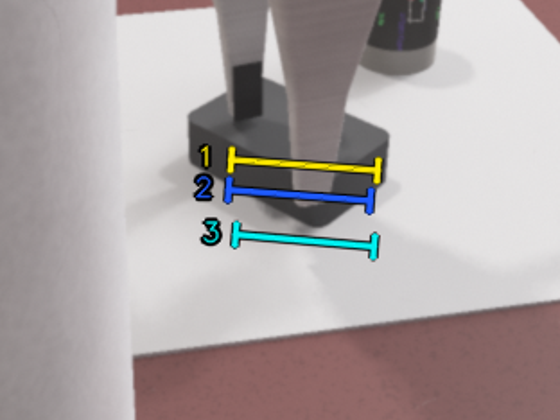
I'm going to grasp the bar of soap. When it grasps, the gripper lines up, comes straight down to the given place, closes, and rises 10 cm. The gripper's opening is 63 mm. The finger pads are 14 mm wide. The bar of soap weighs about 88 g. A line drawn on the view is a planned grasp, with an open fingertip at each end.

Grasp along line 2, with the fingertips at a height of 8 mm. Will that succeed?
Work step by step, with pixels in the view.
Open fingertips: (228, 189) and (370, 200)
Way in: clear.
The fingers overlap it by 16 mm from their tips.
They meet a corner or a slope.
That's too steep for friction to hold.
Answer: No
